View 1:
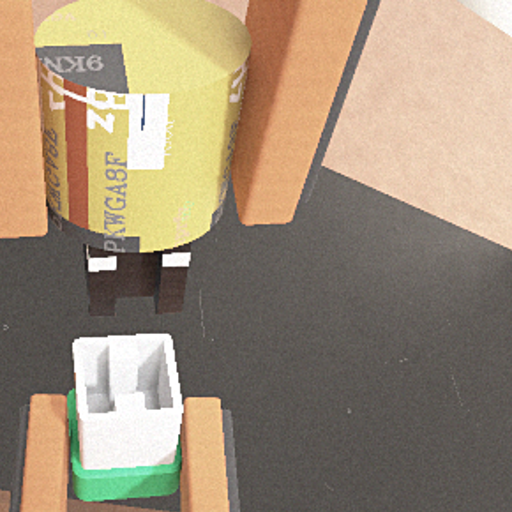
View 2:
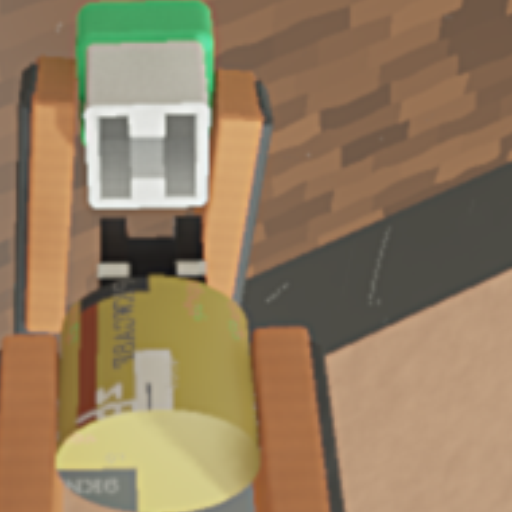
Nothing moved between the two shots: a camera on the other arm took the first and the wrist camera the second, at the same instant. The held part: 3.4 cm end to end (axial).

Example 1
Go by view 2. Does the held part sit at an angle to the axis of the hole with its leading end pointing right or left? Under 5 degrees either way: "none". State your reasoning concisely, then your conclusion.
Leading end at (151, 253)
30 mm back along its center line: (157, 434)
If it were straight, that would be at (157, 434)
The difference has a component of 0.5 px left
At about 9.34 px/mm, that's 0.5 / 9.34 = 0.1 mm
Its tail end leans asin(0.1 / 30) = 0° that way
Answer: none

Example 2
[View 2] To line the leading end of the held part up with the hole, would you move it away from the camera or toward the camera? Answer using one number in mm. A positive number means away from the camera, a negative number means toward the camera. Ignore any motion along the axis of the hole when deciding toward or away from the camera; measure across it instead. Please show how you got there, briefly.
View 2: leading end at (151, 253), hole at (147, 157)
View 1: leading end at (131, 282), hole at (126, 375)
Let g be the gap along the axis, d the offset away from view 2's camera, and s the offset to the right in view 2
s ≈ 0.0 mm
In view 2 it looks 11.4 mm out along the axis: 0.58 g + 0.82 d = 11.4
In view 1 it looks 12.6 mm out along the axis: 0.59 g - 0.8 d + 0.13 s = 12.6
Solving: g = 20.5 mm, d = -0.6 mm
Answer: 0.6

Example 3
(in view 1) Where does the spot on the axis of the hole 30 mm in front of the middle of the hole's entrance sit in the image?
(134, 233)

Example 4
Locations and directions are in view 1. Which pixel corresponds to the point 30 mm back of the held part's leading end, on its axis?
(141, 79)

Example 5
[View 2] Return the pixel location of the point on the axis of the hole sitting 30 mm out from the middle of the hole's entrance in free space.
(153, 308)

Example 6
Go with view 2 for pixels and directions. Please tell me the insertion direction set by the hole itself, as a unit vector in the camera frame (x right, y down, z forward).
[-0.01, -0.77, 0.64]

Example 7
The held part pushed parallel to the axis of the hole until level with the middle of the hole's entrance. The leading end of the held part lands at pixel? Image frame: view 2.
(147, 154)

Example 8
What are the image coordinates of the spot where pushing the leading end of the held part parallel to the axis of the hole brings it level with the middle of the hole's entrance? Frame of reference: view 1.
(126, 373)
